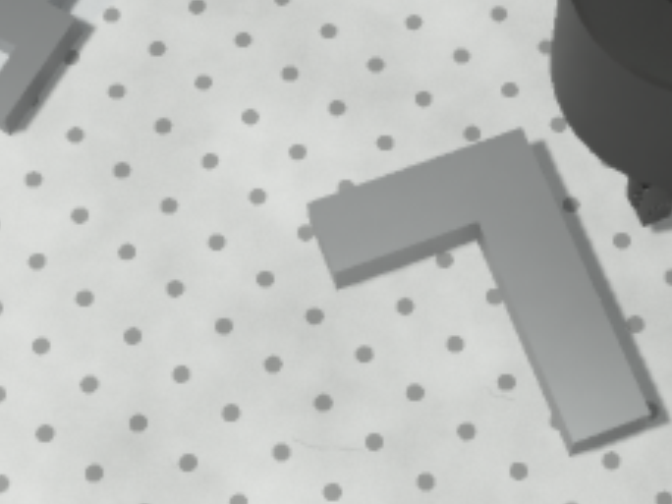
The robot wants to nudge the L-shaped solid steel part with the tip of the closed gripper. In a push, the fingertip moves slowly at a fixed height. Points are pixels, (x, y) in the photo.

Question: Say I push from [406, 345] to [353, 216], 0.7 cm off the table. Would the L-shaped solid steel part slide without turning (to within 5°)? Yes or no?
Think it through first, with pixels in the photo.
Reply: In the photo, it goes mostly up.
The center of mass is at [496, 267].
The push's line passes left of the center of mass.
Pushing up, left of the center of mass, turns it clockwise.
Answer: No
